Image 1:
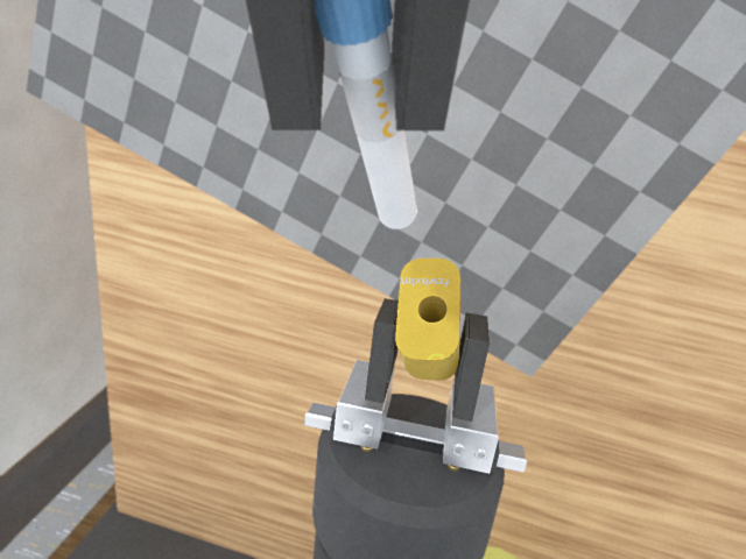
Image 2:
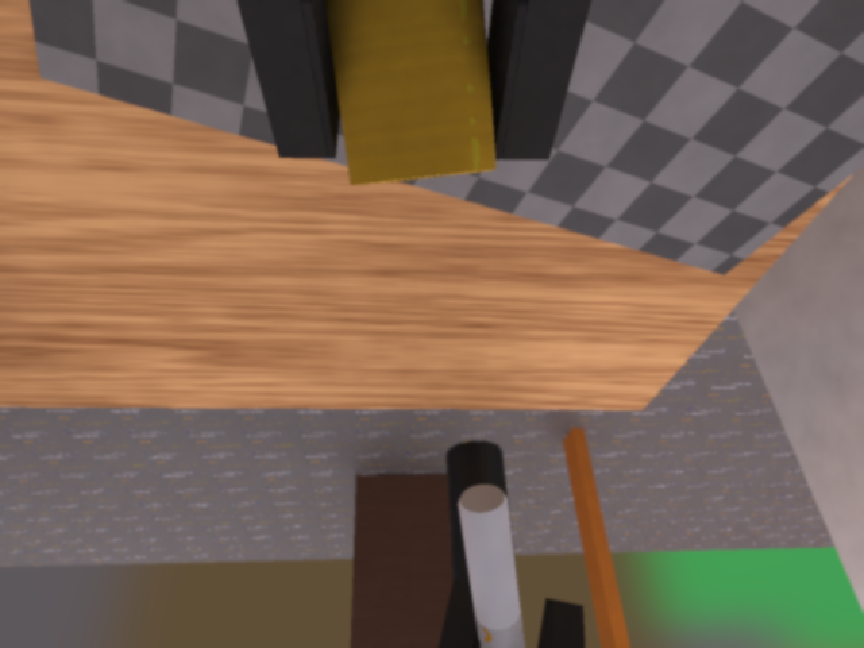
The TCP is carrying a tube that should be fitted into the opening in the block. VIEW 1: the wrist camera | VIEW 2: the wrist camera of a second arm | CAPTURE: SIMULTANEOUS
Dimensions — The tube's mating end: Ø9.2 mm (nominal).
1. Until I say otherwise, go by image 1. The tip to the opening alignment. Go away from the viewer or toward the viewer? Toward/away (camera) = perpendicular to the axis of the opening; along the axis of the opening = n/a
Toward
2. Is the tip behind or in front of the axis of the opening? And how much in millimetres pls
Behind, 1.6 mm
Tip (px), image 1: (398, 215)
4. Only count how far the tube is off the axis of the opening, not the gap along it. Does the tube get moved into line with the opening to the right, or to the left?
right
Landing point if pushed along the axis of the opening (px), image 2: (451, 174)
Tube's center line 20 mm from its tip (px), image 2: (493, 581)
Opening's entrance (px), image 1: (432, 309)
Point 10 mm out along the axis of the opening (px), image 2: (427, 239)
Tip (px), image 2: (482, 498)
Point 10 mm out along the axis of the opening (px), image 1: (430, 297)
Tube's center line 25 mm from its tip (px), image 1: (381, 136)
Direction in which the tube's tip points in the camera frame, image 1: [0.18, 0.51, 0.84]
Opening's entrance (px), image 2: (420, 178)
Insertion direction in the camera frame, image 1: [0.16, 0.43, 0.89]
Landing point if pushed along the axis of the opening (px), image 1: (417, 307)
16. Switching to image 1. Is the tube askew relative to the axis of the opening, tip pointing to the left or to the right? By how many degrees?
0 degrees
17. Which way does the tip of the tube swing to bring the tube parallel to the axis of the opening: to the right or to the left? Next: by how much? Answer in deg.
0 degrees
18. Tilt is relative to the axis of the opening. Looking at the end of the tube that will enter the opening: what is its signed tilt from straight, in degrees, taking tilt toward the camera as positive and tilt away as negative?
6°
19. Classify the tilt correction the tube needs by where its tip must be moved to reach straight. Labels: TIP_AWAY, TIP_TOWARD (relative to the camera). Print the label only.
TIP_AWAY
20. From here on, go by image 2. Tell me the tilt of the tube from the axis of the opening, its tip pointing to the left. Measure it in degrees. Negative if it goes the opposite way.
2
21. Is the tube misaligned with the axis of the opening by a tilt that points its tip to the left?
Yes
